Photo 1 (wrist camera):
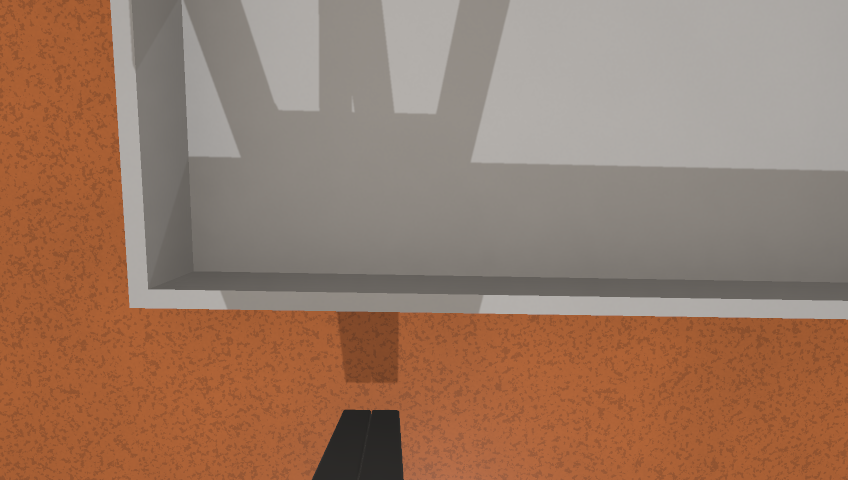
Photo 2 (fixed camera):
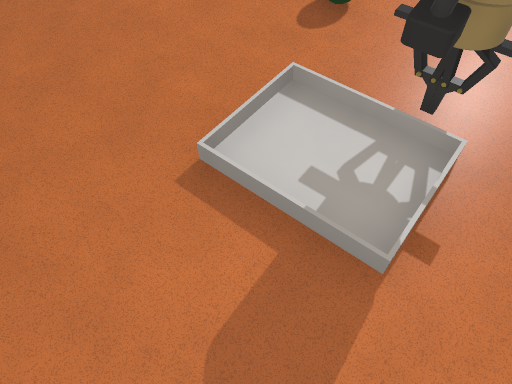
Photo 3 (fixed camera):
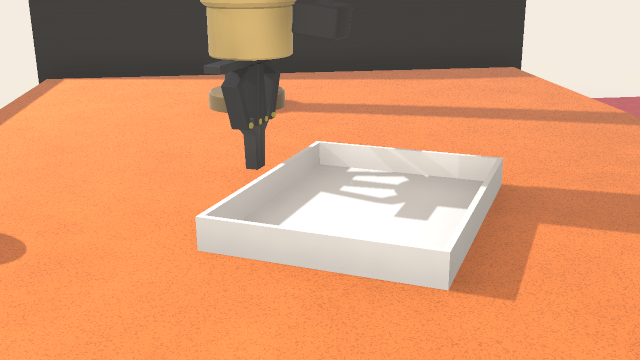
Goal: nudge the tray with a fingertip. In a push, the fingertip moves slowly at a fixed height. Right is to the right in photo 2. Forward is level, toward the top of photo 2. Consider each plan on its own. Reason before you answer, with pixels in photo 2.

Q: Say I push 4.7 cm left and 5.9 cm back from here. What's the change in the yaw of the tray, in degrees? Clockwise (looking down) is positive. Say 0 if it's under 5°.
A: Center of mass: (329, 154)
Path: (428, 109) to (394, 153)
Looking along the push, its line passes 4.9 cm left of the center of mass.
Pushing on the left turns it clockwise.
Answer: 14

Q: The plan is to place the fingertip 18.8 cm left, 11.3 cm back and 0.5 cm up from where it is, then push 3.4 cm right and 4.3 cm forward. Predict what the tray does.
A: Center of mass: (329, 154)
Path: (241, 198) to (279, 159)
Looking along the push, its line passes 2.9 cm left of the center of mass.
Pushing on the left turns it clockwise.
Answer: It slides, and turns clockwise by about 10° (seen from above).

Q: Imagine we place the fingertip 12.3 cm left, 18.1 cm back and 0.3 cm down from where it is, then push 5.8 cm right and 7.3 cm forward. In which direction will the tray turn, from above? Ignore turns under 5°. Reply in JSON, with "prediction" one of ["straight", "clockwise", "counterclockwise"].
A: Center of mass: (329, 154)
Path: (325, 275) to (383, 196)
Looking along the push, its line passes 6.4 cm right of the center of mass.
Pushing on the right turns it counterclockwise.
Answer: {"prediction": "counterclockwise"}

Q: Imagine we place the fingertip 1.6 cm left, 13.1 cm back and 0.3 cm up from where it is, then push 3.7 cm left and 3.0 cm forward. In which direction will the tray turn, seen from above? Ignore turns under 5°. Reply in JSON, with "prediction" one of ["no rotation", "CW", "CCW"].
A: Center of mass: (329, 154)
Path: (451, 216) to (398, 187)
The line of the push goes through the center of mass.
That leaves almost no lever to turn it.
Answer: {"prediction": "no rotation"}

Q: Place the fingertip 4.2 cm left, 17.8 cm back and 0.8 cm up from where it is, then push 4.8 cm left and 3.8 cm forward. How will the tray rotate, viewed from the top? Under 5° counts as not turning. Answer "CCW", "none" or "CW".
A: Center of mass: (329, 154)
Path: (436, 265) to (362, 222)
Looking along the push, its line passes 5.6 cm left of the center of mass.
Pushing on the left turns it clockwise.
Answer: CW
